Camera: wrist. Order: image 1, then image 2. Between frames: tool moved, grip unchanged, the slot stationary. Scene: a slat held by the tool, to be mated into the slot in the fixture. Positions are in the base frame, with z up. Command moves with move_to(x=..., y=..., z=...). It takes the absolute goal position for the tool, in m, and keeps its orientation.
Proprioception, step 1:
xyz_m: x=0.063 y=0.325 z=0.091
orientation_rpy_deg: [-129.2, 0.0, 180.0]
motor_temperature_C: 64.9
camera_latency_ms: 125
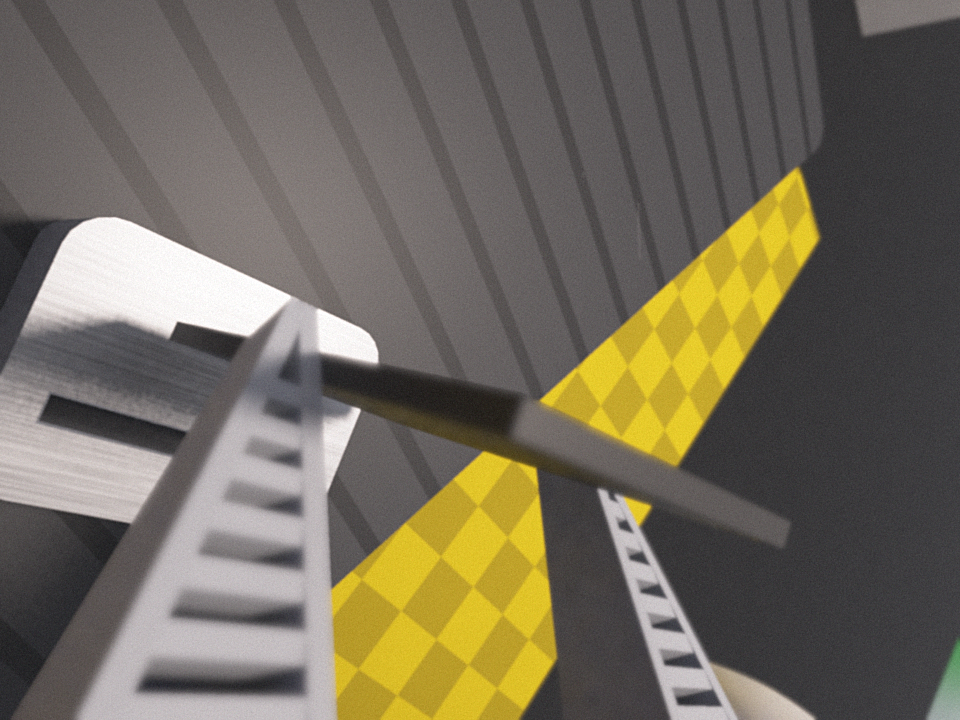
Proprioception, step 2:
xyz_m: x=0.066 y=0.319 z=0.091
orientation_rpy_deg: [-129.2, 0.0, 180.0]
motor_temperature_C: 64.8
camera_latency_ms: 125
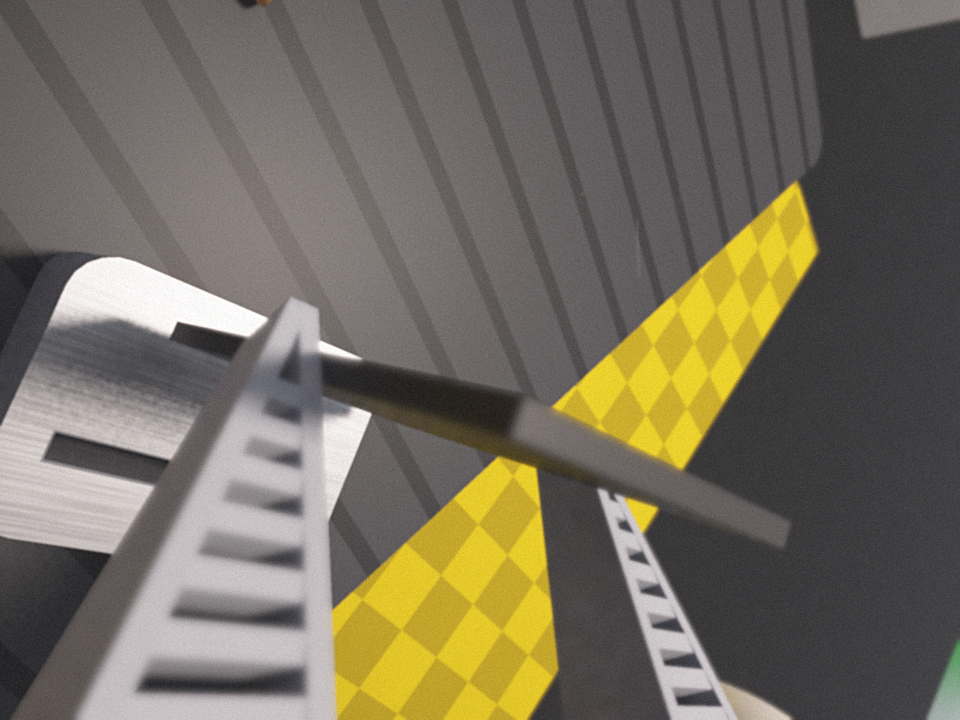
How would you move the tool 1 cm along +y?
move_to(x=0.066, y=0.329, z=0.091)

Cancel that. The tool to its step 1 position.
move_to(x=0.063, y=0.325, z=0.091)
